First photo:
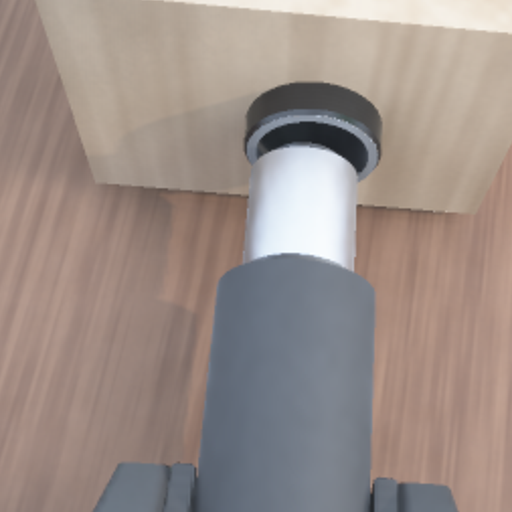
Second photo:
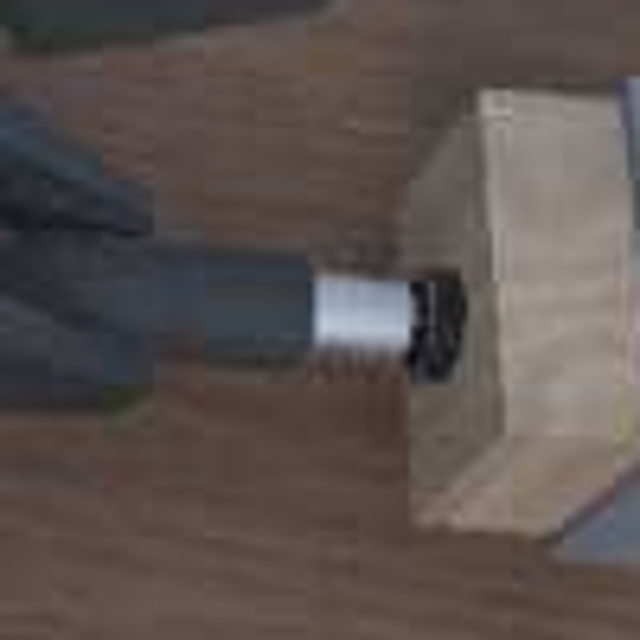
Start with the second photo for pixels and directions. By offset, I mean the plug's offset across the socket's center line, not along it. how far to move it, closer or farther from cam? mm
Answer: closer, 1 mm
